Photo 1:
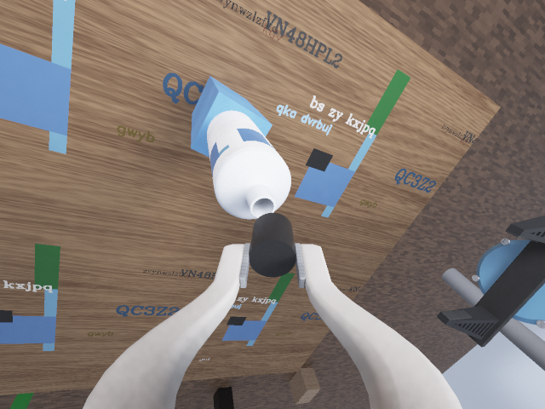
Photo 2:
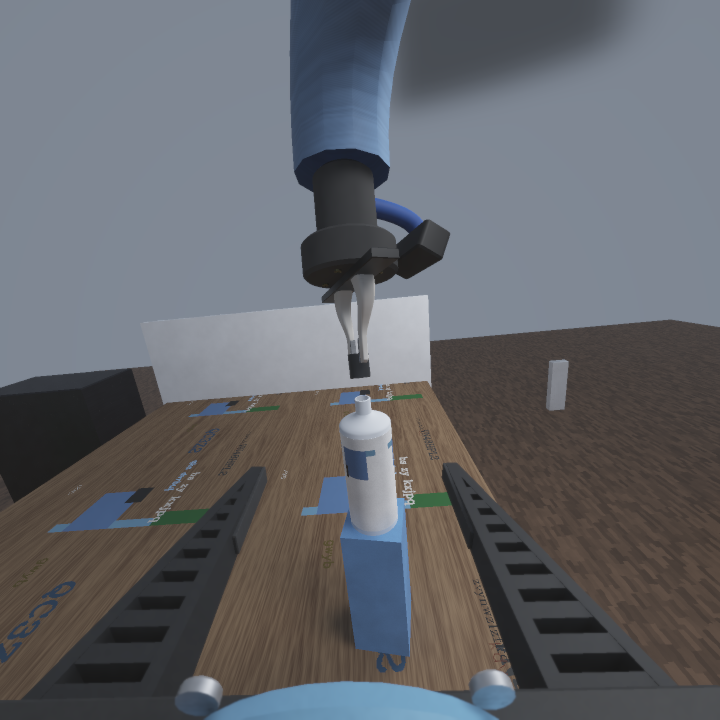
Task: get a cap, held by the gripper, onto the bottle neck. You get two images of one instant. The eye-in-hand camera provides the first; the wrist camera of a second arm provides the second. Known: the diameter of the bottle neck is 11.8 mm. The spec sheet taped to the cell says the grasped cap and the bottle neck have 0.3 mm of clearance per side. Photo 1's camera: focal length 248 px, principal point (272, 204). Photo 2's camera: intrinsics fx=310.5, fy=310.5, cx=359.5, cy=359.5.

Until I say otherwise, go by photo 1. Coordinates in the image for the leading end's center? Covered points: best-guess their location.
(272, 229)
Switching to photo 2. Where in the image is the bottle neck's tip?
(362, 398)
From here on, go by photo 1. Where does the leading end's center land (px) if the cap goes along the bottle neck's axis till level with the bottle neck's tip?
(263, 207)
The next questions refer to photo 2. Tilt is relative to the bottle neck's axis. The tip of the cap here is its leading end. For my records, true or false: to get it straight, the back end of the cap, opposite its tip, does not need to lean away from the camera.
True
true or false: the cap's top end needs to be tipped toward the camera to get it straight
true
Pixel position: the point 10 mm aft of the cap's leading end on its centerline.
(358, 363)
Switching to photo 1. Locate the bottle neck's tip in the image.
(263, 207)
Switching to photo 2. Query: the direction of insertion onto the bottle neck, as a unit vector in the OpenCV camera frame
[0.10, 0.96, 0.27]
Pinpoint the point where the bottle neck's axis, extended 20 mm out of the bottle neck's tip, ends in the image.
(359, 372)
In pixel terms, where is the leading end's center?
(360, 377)
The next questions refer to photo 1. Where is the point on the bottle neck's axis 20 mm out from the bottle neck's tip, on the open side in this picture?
(275, 236)
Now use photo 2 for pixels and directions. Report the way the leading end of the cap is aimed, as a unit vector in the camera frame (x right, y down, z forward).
[0.11, 0.99, -0.01]
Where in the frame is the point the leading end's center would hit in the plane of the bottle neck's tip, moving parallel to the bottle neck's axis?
(362, 398)
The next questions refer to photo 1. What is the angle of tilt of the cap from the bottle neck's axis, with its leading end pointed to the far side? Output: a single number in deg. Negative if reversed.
+10
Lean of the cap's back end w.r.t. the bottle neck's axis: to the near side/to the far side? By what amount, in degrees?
Near side, 10°
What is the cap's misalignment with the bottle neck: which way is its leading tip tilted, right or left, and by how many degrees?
Right, 13 degrees
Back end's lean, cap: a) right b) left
b
